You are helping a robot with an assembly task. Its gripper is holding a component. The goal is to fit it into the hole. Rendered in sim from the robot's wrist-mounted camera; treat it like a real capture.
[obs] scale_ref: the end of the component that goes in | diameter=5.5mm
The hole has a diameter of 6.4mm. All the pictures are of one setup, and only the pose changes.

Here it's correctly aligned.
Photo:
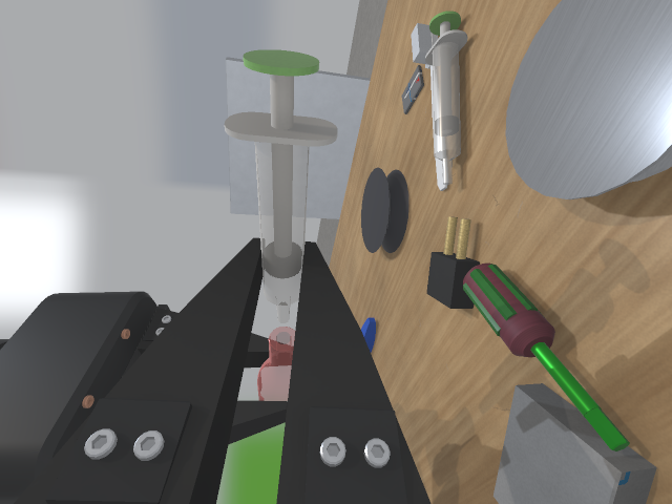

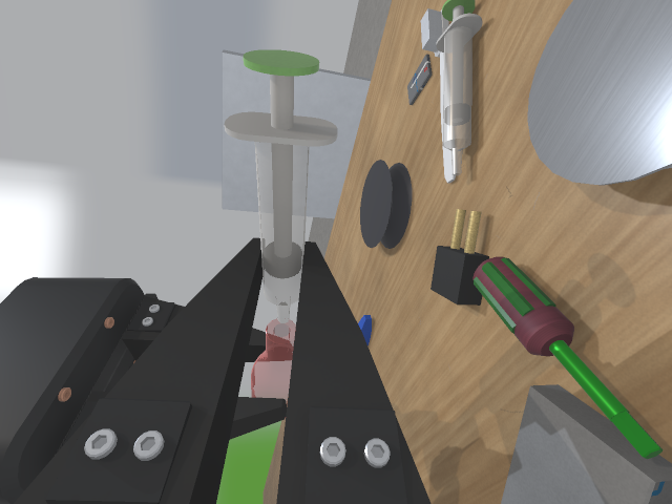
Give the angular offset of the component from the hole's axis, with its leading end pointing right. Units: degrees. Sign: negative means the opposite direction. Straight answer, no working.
2
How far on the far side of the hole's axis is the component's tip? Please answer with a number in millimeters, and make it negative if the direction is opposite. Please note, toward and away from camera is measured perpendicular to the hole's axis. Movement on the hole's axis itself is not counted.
4
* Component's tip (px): [283, 319]

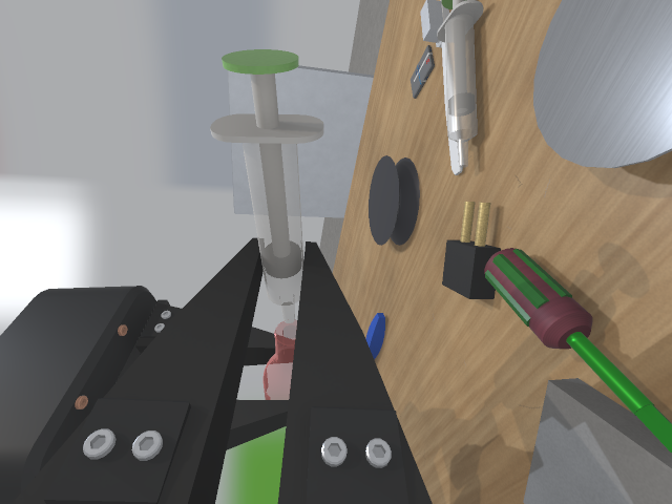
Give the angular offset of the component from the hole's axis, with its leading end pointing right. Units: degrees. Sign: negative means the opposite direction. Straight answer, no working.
3
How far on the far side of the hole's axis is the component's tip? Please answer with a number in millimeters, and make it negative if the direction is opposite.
5
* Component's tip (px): [289, 319]

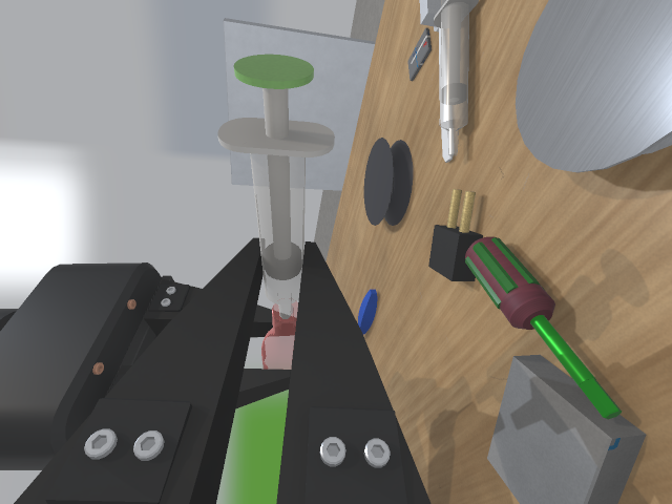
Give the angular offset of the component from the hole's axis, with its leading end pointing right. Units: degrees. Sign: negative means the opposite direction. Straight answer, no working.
1
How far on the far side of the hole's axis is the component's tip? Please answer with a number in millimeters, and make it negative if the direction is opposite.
-6
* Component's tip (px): [285, 314]
